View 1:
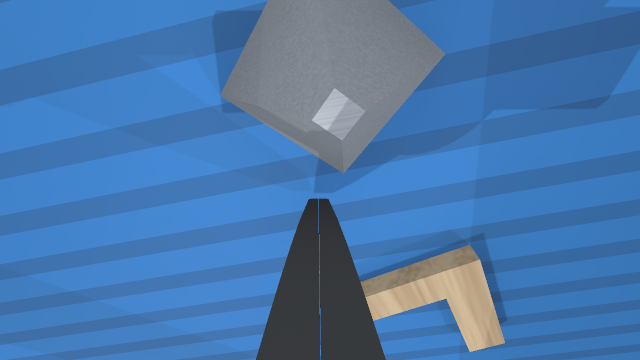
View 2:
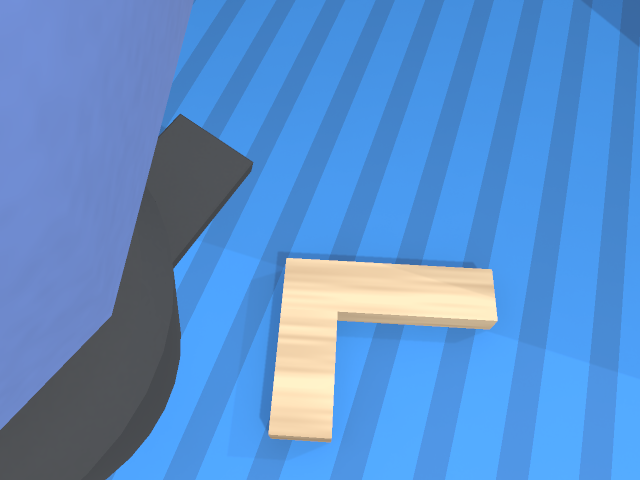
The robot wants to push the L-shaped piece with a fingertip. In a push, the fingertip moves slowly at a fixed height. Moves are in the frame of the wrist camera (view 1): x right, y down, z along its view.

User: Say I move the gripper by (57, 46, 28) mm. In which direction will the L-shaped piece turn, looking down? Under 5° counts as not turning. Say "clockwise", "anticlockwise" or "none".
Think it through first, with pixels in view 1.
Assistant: The push goes from (318, 201) to (425, 283).
In view 1, it goes mostly right.
The center of mass is at (444, 299).
The push's line passes through the center of mass.
Pushing right, through the center of mass, slides it with almost no turn.
Answer: none
